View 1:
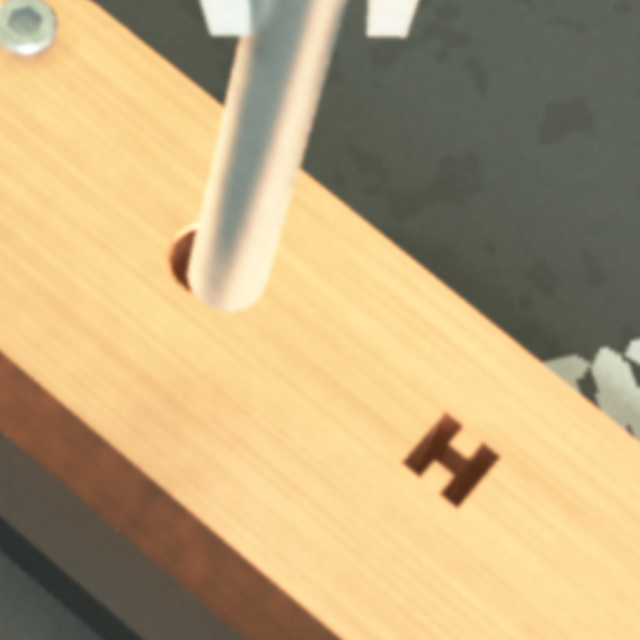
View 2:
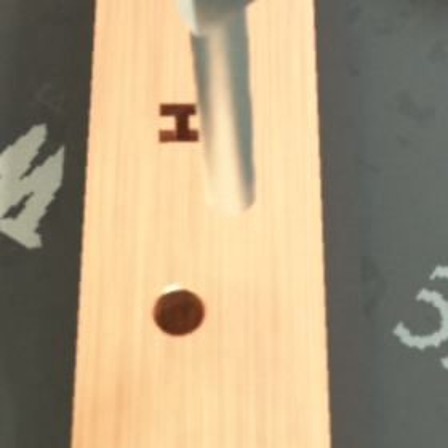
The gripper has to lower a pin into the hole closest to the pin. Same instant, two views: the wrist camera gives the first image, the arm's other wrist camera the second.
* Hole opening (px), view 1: [207, 259]
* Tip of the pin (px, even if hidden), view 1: [226, 279]
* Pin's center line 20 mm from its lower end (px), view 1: [259, 149]
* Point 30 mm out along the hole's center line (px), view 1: [248, 76]
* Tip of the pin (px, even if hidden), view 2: [231, 195]
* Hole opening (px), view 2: [178, 311]
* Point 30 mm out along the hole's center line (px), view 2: [161, 164]
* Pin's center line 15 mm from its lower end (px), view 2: [225, 115]
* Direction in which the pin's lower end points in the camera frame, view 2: [0.00, 0.60, 0.80]
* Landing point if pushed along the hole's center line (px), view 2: [235, 266]
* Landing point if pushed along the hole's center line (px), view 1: [206, 359]

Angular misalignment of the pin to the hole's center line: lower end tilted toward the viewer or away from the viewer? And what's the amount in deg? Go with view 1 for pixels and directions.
0.6° toward

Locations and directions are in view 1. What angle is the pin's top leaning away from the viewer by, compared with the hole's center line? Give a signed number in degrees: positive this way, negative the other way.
0.6

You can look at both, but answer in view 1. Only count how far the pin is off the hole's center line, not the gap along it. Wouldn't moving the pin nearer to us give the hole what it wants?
No

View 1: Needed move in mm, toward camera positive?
-8 mm

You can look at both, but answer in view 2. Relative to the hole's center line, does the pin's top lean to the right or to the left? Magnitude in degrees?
0.7° left

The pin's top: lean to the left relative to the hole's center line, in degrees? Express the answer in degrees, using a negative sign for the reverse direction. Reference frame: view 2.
0.7
